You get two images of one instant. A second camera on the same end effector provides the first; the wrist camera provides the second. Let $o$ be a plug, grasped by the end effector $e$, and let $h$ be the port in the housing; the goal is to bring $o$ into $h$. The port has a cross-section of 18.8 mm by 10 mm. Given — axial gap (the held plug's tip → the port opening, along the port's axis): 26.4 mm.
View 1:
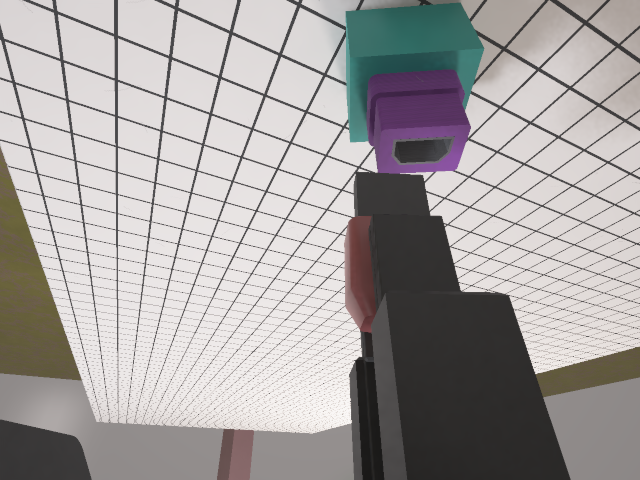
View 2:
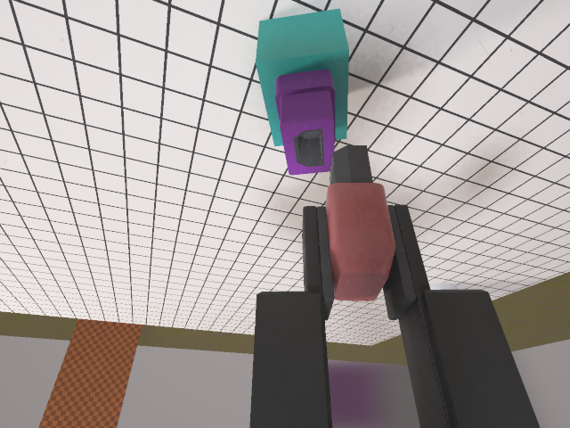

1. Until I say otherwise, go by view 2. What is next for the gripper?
Twist the plug 7 deg counterclockwise, as seen from its rear end. Shift the plug 12.7 mm left and 15.8 mm away from the camera. Then guide it straight in.
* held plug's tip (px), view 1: [386, 184]
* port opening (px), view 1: [421, 151]
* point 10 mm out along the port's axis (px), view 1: [426, 171]
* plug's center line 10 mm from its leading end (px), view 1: [388, 212]
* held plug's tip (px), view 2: [346, 166]
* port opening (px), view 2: [309, 149]
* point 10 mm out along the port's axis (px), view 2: [310, 167]
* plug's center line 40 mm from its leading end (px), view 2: [358, 281]
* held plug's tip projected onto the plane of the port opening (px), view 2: [338, 114]
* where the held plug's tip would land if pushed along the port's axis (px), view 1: [377, 125]
